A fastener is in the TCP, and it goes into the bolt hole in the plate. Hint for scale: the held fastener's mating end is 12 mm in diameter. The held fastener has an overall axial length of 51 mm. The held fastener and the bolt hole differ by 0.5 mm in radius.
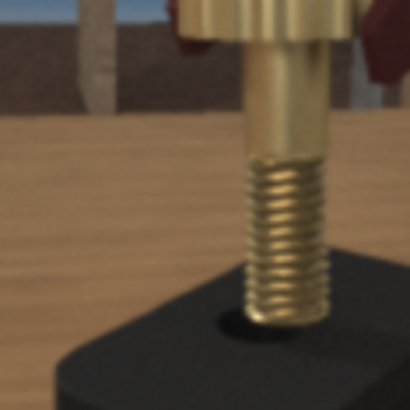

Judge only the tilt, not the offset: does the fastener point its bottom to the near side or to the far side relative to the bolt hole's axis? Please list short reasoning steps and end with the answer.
Bottom at (286, 314)
30 mm back along its center line: (285, 104)
If it were straight, that would be at (296, 108)
The difference has a component of 5.1 px to the far side
At about 1.65 px/mm, that's 5.1 / 1.65 = 3.1 mm
Its tail end leans asin(3.1 / 30) = 6° that way, so its bottom points to the near side
Answer: Near side

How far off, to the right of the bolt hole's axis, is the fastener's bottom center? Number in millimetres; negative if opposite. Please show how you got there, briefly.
Bottom at (286, 314), bolt hole at (260, 324)
Gap along the axis ≈ 2.8 mm
Pushed straight in, it lands at (285, 332)
Its miss has a component of 26.0 px right
Scale that way ≈ 6.98 px/mm
Offset = 26.0 / 6.98 = 3.7 mm
Answer: 3.7

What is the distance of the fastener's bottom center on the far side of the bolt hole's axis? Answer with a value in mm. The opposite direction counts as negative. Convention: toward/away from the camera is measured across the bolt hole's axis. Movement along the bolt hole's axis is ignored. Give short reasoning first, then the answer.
Bottom at (286, 314), bolt hole at (260, 324)
Gap along the axis ≈ 2.8 mm
Pushed straight in, it lands at (285, 332)
Its miss has a component of 6.6 px to the near side
Scale that way ≈ 2.86 px/mm
Offset = 6.6 / 2.86 = 2.3 mm
Answer: -2.3
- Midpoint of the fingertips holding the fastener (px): (269, 45)
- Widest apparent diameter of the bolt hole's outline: 90 px
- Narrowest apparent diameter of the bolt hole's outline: 37 px
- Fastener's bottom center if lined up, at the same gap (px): (260, 306)
